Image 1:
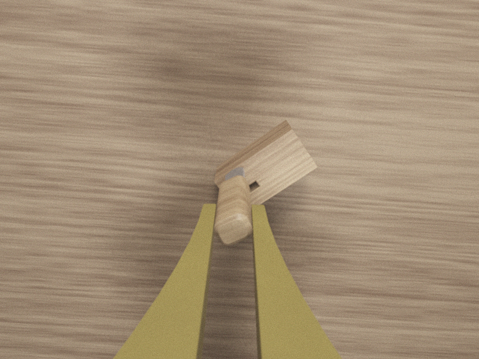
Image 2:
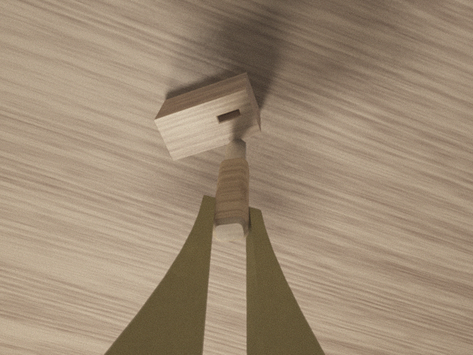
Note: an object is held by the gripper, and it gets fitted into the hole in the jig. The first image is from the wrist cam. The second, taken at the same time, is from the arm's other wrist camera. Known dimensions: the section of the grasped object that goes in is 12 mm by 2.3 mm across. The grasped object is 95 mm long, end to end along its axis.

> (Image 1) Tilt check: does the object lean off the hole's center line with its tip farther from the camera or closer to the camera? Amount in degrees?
0°
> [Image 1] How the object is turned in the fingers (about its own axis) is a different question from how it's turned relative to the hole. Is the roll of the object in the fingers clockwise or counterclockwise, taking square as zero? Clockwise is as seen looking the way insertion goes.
counterclockwise
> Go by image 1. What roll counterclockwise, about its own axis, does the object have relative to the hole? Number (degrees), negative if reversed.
-9
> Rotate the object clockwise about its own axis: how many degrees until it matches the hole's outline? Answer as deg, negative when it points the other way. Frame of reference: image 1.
-9
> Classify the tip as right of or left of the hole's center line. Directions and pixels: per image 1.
left
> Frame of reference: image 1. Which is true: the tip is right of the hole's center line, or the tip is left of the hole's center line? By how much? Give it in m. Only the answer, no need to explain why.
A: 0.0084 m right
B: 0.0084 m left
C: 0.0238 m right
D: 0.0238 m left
B
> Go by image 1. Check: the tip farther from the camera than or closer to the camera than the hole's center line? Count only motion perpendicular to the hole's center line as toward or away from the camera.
closer
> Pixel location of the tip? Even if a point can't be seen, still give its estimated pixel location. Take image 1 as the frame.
(235, 169)
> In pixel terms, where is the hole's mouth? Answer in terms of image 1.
(248, 190)
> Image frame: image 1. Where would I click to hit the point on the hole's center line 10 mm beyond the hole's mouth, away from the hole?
(249, 195)
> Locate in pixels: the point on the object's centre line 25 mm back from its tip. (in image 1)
(234, 181)
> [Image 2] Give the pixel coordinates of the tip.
(236, 139)
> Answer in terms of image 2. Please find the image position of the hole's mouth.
(229, 116)
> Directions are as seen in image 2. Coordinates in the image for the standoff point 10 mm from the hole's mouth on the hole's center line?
(228, 122)
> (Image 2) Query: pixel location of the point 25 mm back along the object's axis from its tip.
(235, 157)
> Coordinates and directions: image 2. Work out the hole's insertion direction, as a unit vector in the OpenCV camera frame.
[0.03, -0.49, 0.87]
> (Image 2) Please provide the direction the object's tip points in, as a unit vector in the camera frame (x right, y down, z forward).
[0.03, -0.49, 0.87]
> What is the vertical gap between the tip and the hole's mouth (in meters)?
0.0001
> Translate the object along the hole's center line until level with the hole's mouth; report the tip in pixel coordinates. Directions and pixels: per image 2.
(236, 139)
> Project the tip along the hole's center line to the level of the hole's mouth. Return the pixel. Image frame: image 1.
(235, 169)
